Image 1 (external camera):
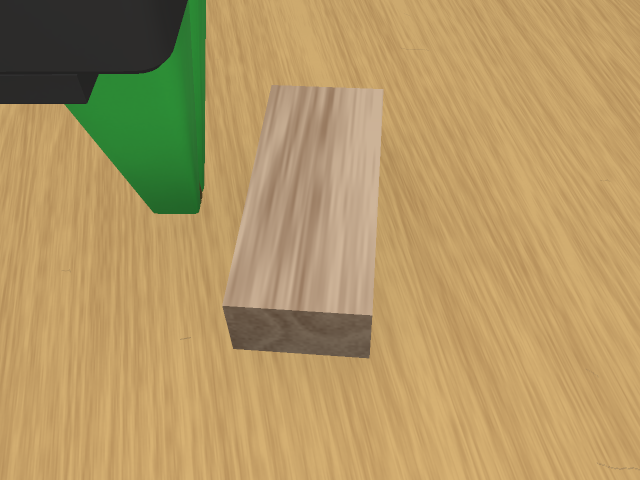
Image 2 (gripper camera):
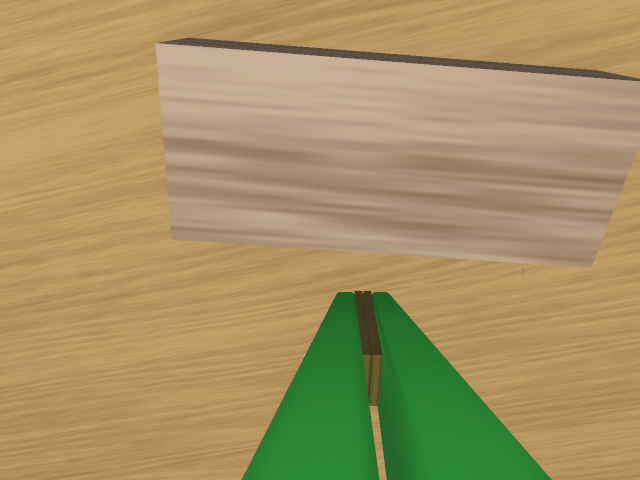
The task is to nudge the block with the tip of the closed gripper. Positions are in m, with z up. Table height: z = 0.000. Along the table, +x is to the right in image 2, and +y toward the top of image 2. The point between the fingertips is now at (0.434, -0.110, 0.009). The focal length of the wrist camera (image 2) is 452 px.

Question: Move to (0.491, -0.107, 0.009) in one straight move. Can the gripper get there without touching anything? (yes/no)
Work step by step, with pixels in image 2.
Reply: Path of the gripper's tip: (361, 312) to (603, 302)
Height above the table: 0.009 m to 0.009 m
Nothing is in the way.
Answer: yes

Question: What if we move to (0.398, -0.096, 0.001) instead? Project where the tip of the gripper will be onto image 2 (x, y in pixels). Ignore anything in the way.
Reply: (214, 245)
